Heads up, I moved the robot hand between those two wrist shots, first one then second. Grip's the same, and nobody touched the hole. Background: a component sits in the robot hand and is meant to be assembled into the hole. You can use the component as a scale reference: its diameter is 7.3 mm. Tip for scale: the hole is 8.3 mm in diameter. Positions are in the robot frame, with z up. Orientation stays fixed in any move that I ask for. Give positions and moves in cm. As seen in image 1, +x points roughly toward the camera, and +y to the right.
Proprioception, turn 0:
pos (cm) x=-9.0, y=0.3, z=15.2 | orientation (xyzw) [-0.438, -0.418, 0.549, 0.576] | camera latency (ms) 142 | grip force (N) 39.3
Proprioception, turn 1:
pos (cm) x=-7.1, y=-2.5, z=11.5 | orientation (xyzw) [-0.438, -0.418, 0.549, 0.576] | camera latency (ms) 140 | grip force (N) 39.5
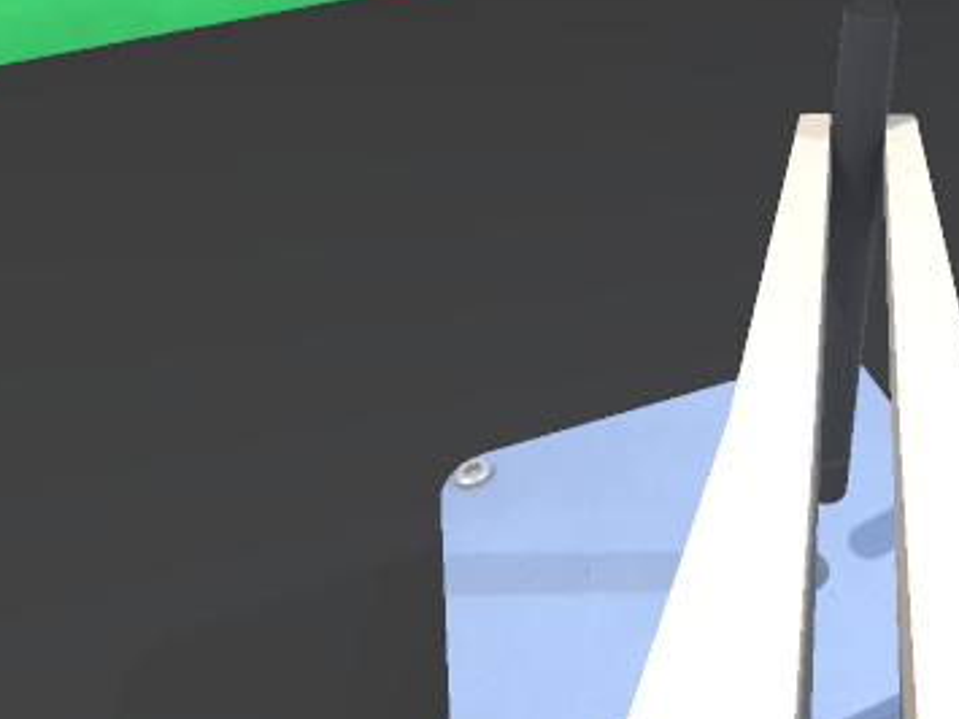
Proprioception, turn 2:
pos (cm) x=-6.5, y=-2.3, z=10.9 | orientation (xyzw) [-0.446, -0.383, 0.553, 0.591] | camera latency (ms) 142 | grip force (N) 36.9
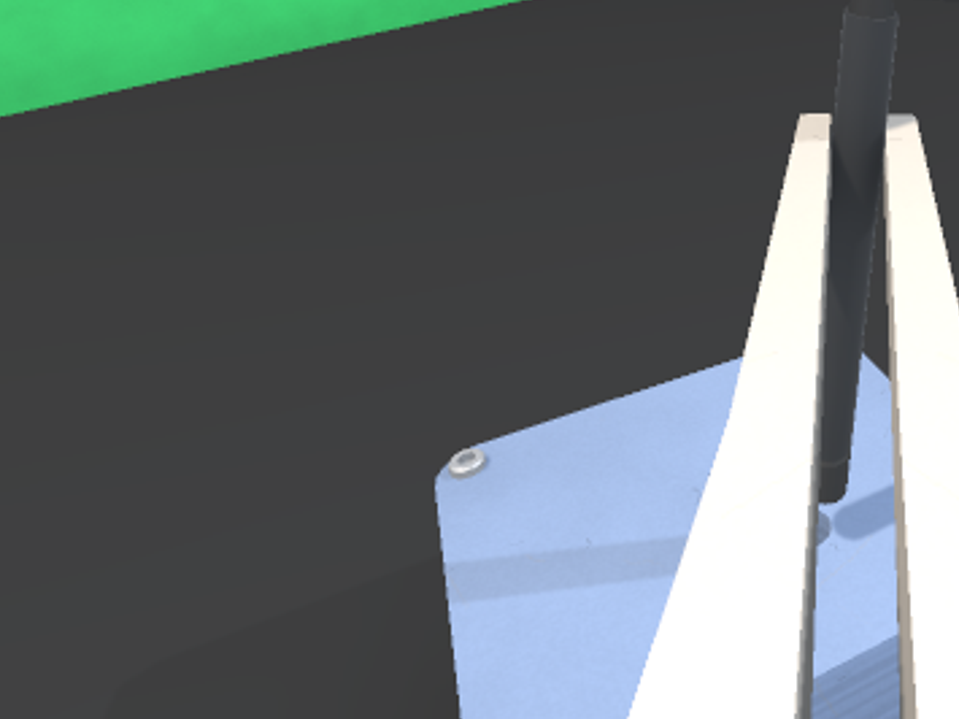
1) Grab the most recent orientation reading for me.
[-0.446, -0.383, 0.553, 0.591]
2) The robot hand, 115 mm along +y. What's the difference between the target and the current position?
x=0.0, y=11.5, z=0.0
